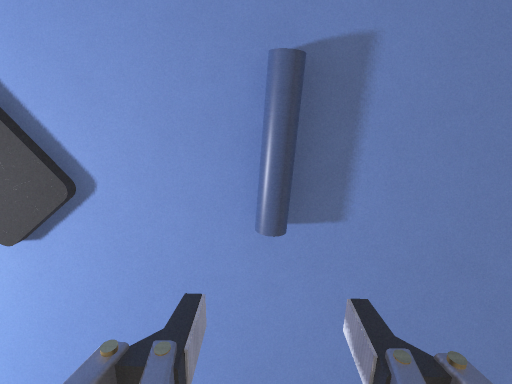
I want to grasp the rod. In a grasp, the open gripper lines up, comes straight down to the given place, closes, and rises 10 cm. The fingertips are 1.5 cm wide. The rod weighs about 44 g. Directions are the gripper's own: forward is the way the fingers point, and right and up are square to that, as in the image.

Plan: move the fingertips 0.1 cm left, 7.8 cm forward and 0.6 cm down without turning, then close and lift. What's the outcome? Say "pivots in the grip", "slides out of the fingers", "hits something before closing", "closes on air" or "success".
closes on air

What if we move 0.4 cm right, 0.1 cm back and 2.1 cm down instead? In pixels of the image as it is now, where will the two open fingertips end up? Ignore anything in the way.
[216, 356] and [349, 360]

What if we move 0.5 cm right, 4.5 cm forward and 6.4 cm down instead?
[231, 346] and [319, 349]

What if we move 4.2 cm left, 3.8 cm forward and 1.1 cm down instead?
[142, 275] and [243, 279]
